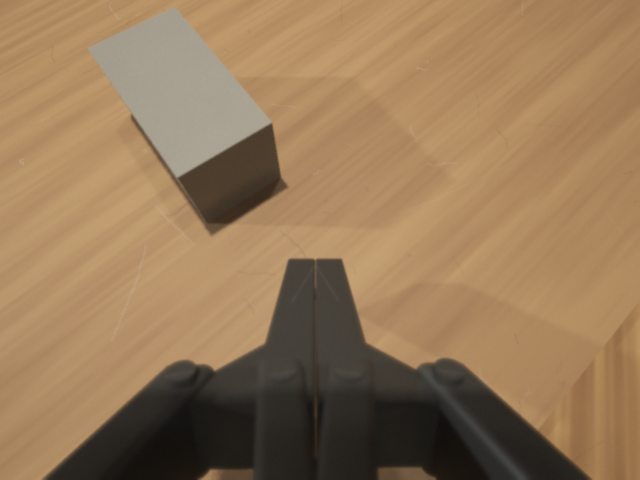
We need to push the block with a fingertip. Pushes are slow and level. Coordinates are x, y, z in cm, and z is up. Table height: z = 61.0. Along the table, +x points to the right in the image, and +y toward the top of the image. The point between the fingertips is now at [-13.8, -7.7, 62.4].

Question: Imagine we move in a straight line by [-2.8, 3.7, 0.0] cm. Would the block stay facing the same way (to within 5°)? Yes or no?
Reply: Yes

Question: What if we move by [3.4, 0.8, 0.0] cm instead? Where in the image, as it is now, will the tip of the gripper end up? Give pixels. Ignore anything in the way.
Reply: [436, 254]

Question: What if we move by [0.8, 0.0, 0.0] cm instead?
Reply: [344, 281]
